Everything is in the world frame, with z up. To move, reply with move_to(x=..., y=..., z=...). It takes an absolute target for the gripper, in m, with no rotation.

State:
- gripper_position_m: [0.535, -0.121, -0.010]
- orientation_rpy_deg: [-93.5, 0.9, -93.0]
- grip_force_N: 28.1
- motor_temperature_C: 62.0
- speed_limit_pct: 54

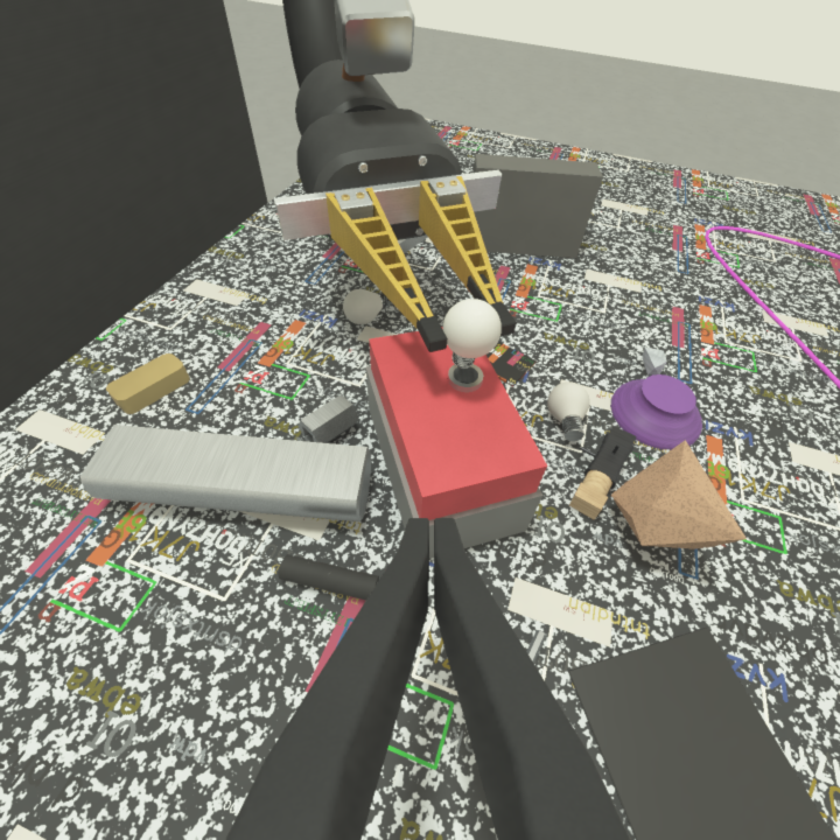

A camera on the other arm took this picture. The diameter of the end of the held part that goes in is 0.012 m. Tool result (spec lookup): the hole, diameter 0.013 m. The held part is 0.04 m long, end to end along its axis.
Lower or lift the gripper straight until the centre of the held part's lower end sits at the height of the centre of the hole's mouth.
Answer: move_to(x=0.535, y=-0.121, z=-0.016)
